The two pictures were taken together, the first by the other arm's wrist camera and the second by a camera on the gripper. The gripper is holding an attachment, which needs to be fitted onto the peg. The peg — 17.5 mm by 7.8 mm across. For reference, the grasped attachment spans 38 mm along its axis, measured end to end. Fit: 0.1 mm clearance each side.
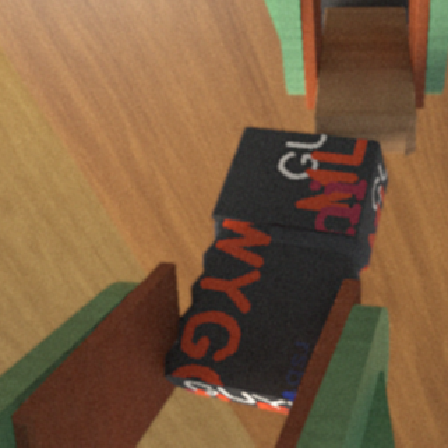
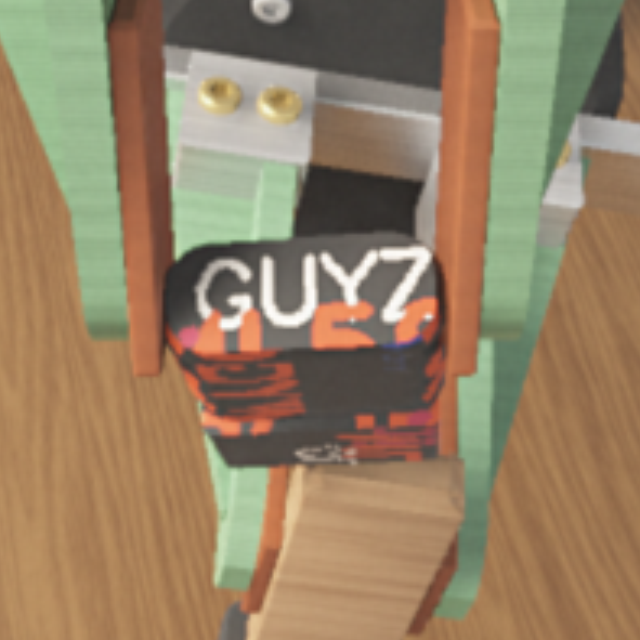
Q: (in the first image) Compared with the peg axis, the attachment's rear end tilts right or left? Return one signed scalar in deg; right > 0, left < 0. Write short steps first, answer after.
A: Leading end at [317, 153]
30 mm back along its center line: [261, 339]
If it were straight, that would be at [303, 302]
The difference has a component of 45.5 px left
At about 7.75 px/mm, that's 45.5 / 7.75 = 5.9 mm
Its rear end leans asin(5.9 / 30) = 11° that way, so its leading end points right
So: -11
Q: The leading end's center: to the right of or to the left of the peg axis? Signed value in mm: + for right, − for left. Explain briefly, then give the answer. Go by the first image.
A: Leading end at [317, 153], peg at [365, 141]
Gap along the axis ≈ 6.2 mm
Pushed straight on, it lands at [320, 130]
Its miss has a component of 45.6 px left
Scale that way ≈ 5.94 px/mm
Offset = 45.6 / 5.94 = 7.7 mm
So: -7.7
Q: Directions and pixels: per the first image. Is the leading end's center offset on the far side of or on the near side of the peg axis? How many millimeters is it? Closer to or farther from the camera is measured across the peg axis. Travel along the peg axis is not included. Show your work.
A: The first image: leading end at [317, 153], peg at [365, 141]
The second image: leading end at [329, 406], peg at [387, 467]
Let g be the gap along the axis, d the offset away from the first image's camera, and s the offset to the right in the first image
s ≈ -7.7 mm
In the first image it looks 1.9 mm out along the axis: 0.6 g + 0.8 d + 0.04 s = 1.9
In the second image it looks 3.5 mm out along the axis: 0.57 g - 0.8 d + 0.19 s = 3.5
Solving: g = 6.1 mm, d = -1.8 mm
So: 1.8 mm to the near side
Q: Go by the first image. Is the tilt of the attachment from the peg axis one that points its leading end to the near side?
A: yes
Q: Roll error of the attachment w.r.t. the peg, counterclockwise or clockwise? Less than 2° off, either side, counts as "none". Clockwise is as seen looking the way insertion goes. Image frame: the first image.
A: counterclockwise
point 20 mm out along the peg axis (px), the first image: [365, 224]
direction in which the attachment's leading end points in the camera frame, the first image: [0.22, -0.81, 0.55]
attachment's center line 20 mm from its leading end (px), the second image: [315, 352]
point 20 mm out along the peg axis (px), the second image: [432, 356]
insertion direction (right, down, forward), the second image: [-0.16, 0.59, 0.79]
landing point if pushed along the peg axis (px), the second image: [318, 439]
